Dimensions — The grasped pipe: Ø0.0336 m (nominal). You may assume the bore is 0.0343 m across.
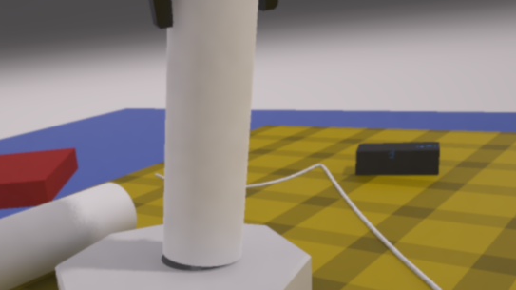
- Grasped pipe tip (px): (202, 252)
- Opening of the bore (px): (200, 255)
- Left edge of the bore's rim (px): (161, 258)
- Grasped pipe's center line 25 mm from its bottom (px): (204, 195)
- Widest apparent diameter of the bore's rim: 79 px
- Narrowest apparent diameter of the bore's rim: 29 px
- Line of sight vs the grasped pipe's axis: 70°
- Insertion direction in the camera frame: [0.10, 0.93, 0.34]
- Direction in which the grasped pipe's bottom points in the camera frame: [-0.02, 0.95, 0.32]
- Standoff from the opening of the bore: 2 mm
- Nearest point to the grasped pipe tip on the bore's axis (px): (200, 250)
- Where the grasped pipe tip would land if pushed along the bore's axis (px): (202, 257)
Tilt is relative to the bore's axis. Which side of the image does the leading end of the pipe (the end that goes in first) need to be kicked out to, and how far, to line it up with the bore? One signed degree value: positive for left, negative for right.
-7°
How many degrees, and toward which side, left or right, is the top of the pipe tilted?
7 degrees, right
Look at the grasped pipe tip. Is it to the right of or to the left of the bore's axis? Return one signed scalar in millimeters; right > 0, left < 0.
+1
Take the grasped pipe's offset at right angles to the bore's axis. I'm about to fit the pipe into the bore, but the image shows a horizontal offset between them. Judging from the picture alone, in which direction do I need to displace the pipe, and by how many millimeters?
Left, 1 mm.
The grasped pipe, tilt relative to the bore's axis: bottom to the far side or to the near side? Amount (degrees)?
Near side, 1°
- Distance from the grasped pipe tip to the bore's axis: 3 mm
